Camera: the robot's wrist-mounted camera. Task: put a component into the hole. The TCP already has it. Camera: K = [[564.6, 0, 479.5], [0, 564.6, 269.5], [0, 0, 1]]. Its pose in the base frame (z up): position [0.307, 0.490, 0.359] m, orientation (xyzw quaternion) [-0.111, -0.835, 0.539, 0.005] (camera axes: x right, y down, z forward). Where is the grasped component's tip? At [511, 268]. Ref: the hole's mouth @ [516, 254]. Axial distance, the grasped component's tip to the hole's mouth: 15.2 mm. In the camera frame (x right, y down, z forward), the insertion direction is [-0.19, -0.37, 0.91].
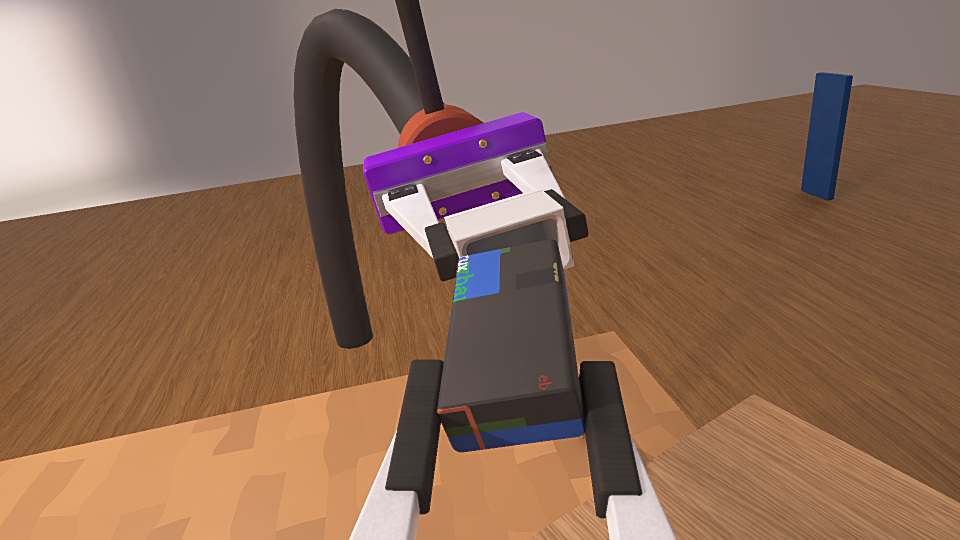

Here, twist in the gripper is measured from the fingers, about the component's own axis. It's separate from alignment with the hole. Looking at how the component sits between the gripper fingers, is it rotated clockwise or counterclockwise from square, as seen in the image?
Counterclockwise
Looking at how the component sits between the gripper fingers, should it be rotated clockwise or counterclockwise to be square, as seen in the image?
Clockwise
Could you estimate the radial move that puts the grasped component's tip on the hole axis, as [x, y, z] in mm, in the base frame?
[-5.8, 0.0, -1.3]
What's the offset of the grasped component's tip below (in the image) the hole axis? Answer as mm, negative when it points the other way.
-0.6
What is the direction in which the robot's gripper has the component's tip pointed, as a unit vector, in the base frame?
[-0.25, -0.95, 0.16]
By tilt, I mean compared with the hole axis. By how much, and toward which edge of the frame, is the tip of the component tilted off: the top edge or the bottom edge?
13° toward the top edge
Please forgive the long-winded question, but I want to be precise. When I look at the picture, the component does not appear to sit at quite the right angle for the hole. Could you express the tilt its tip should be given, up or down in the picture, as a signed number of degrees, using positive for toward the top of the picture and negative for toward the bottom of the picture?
-13°
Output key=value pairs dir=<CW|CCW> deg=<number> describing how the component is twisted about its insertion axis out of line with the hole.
dir=CCW deg=2
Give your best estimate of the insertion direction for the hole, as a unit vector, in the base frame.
[0.00, -1.00, -0.03]
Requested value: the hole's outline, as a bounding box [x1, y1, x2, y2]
[465, 217, 565, 289]
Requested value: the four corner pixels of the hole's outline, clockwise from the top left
[465, 245], [557, 217], [565, 262], [477, 289]
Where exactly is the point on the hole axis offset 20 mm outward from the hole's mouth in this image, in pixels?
[530, 273]
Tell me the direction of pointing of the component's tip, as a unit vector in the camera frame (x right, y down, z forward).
[0.05, -0.57, 0.82]
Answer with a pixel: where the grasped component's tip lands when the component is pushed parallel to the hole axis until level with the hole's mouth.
[502, 253]
